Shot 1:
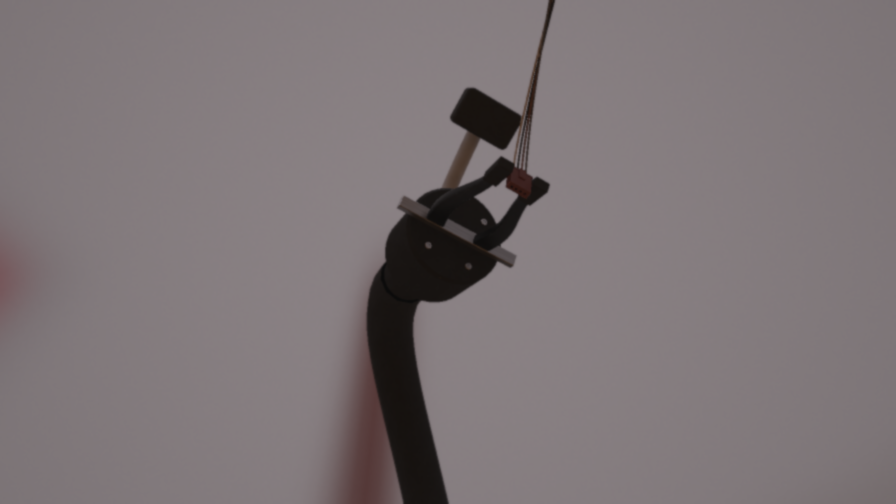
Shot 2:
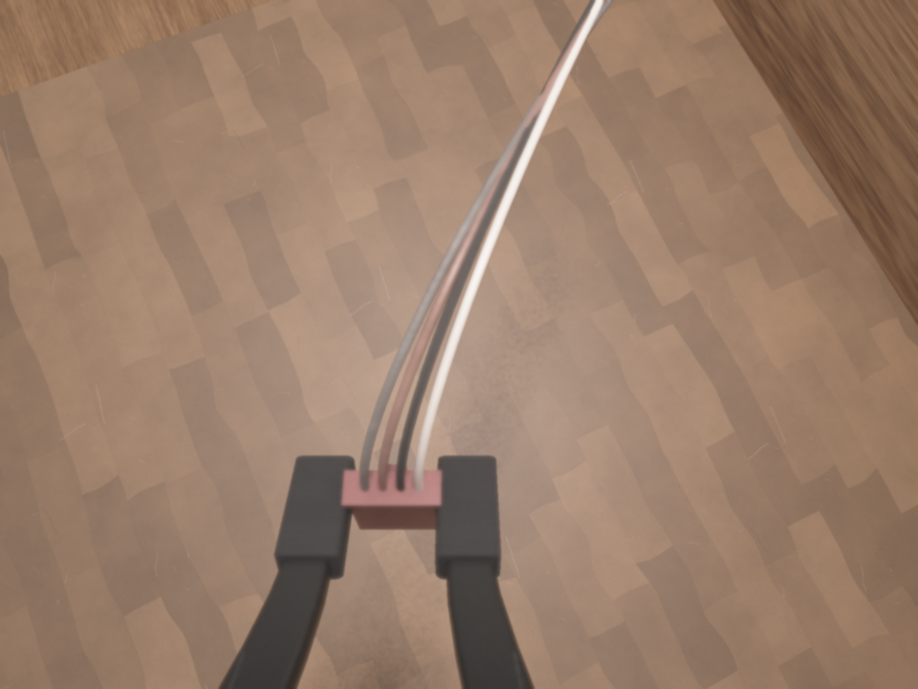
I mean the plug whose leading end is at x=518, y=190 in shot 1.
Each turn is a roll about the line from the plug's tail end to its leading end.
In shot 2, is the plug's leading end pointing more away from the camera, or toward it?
away
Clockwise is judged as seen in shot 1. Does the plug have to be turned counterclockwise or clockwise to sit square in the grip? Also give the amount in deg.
0.0 deg
